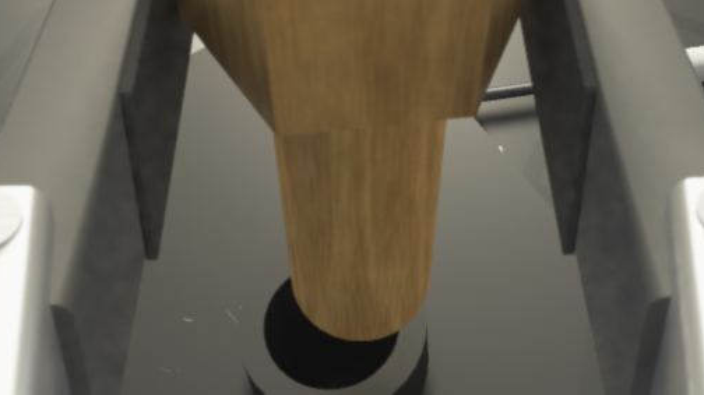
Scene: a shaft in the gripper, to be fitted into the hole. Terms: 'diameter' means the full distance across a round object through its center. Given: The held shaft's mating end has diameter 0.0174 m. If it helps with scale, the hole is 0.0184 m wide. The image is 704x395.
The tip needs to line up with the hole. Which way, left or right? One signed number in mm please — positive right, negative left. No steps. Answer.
-5
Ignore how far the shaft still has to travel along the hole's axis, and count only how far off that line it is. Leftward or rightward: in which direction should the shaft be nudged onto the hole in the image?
Leftward
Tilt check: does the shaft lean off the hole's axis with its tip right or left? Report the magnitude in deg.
3° left
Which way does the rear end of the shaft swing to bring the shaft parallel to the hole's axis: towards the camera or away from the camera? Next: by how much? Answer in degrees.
4° away
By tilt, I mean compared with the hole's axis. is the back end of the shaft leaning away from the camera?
no
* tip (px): [360, 273]
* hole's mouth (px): [331, 323]
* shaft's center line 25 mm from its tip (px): [359, 183]
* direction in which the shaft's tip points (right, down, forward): [0.00, 0.56, 0.83]
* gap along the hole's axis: 13 mm
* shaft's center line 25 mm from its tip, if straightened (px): [346, 171]
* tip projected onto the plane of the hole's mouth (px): [367, 318]
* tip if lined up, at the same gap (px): [322, 278]
